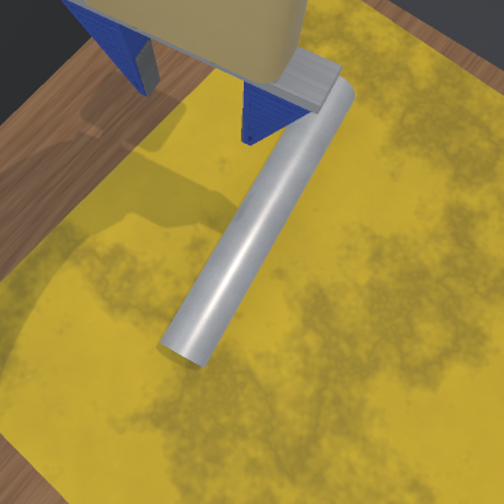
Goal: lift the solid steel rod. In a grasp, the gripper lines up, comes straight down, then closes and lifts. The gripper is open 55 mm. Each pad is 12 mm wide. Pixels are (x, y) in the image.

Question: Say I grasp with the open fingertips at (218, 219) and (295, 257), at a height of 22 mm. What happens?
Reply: It slips out of the fingers as they lift.
